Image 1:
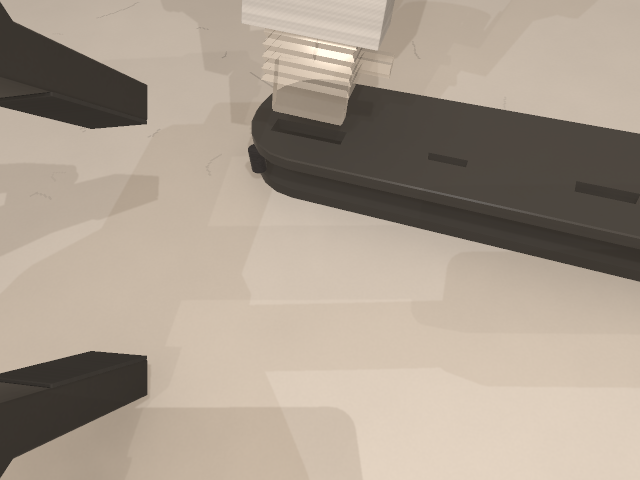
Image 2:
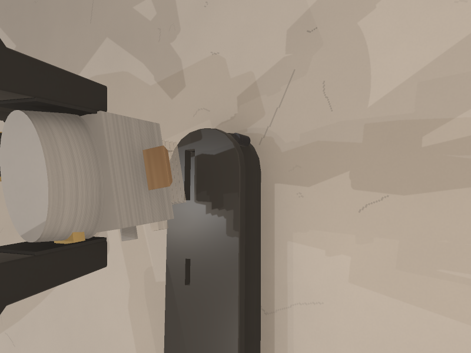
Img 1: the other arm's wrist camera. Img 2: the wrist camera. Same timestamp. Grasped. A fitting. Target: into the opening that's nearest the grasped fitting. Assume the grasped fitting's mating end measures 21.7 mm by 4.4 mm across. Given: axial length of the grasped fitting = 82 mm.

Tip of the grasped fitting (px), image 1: (308, 115)
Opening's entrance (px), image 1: (308, 131)
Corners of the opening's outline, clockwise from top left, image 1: (278, 118), (346, 132), (340, 144), (270, 130)
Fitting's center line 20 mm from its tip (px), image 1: (315, 49)
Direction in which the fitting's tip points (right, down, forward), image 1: [-0.12, 0.77, 0.62]
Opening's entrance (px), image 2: (189, 174)
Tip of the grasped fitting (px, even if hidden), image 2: (175, 176)
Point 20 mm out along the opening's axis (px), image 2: (157, 170)
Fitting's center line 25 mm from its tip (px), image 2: (144, 175)
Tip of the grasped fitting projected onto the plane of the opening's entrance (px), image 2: (187, 177)
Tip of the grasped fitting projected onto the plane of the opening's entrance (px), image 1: (310, 134)

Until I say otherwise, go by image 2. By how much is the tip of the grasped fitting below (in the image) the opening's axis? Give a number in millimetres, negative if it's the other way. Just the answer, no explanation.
+1.4

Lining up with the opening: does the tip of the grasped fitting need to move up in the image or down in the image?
Up

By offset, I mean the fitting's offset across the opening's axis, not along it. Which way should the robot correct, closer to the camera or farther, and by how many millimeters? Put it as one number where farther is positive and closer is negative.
-1.1 mm

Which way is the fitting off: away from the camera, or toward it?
away

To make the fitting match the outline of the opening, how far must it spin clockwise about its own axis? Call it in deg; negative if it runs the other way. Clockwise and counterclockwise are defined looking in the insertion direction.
+8

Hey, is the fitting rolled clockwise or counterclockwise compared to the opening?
Counterclockwise

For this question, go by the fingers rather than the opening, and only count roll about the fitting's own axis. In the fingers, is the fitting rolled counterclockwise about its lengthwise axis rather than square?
Yes

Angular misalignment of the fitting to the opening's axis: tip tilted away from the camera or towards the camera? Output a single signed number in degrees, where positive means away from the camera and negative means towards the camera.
+15

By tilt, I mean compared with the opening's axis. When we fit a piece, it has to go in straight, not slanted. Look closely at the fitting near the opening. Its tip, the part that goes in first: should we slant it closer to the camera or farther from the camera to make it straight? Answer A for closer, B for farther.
A

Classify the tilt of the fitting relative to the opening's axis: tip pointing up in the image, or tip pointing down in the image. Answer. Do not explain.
Up

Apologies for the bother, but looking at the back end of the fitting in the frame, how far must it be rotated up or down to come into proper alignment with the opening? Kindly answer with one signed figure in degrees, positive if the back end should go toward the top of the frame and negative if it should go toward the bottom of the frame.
+3°

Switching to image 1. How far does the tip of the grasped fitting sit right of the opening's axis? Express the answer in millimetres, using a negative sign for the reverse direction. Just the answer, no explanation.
+0.5
